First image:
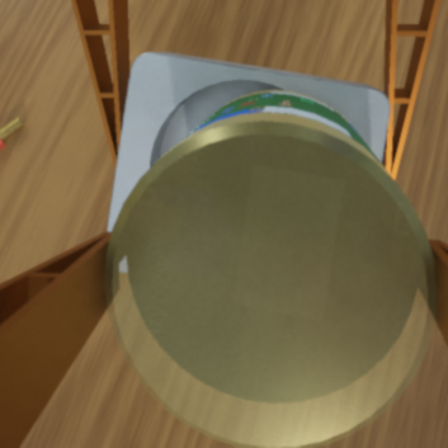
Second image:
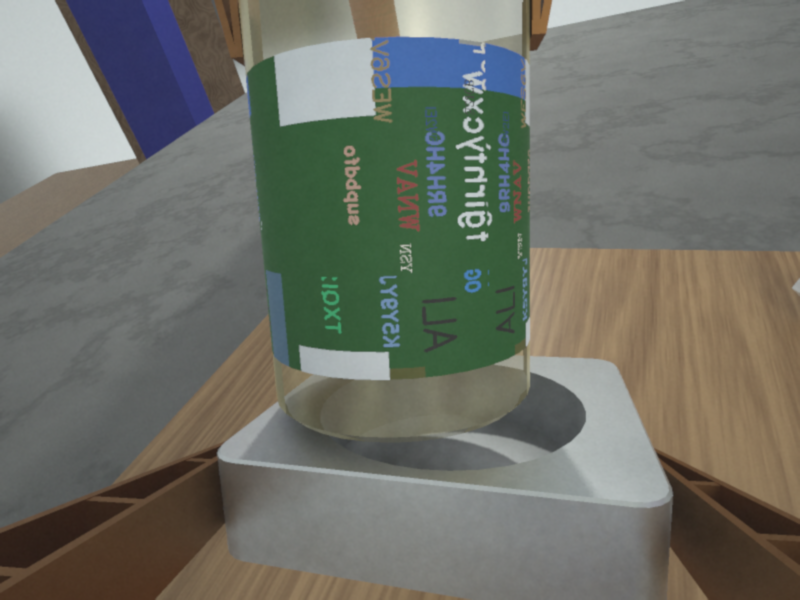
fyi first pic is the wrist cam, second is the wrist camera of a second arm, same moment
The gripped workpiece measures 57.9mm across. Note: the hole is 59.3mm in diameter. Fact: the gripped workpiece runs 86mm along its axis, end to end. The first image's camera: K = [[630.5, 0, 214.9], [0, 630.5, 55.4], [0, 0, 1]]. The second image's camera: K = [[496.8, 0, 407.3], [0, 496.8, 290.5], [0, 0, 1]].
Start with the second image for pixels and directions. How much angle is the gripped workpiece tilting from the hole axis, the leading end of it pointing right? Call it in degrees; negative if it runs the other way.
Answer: 0

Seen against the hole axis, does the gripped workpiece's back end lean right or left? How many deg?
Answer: 0°

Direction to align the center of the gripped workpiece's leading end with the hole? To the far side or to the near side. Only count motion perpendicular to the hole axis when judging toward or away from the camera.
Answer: Near side

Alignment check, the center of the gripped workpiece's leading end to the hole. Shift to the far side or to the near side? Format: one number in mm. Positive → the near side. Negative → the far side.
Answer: 2.9
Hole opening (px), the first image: [242, 174]
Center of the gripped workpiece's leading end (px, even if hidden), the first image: [276, 183]
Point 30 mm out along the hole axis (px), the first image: [232, 197]
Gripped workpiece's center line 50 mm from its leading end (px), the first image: [271, 231]
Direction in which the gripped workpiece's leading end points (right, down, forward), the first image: [0.12, -0.01, 0.99]
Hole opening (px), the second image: [450, 402]
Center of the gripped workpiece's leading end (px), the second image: [403, 388]
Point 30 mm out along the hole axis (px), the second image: [446, 273]
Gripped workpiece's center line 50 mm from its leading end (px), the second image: [393, 171]
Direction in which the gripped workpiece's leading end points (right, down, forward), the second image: [0.04, 0.98, 0.18]
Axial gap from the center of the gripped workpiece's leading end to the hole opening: 2.7 mm
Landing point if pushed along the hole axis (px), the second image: [404, 399]
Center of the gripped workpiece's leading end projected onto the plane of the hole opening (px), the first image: [277, 181]

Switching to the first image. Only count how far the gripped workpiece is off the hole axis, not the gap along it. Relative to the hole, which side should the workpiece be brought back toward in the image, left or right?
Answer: Left
